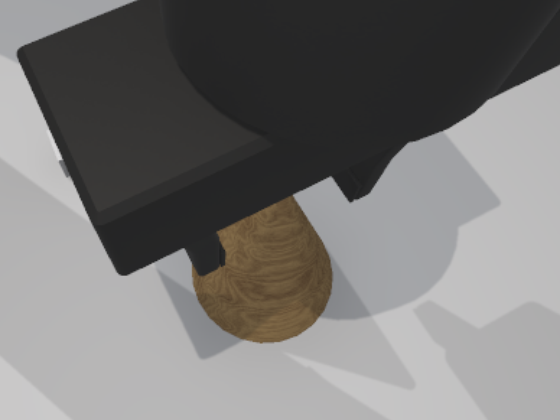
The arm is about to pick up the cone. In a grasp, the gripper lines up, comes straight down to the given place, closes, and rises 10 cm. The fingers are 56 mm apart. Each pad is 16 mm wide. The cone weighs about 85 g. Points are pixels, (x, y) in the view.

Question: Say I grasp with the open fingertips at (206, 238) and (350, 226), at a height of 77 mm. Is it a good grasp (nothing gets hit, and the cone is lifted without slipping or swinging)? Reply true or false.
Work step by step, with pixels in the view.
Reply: Way in: clear.
The fingers overlap it by 22 mm from their tips.
Width at the pads: 19 mm
Once gripped, the pads press on it about 20° from head-on.
Weight: about 85 g
Center of mass: (265, 254), 4 mm horizontally from the middle of where it's gripped
The pads can hold that.
Answer: true
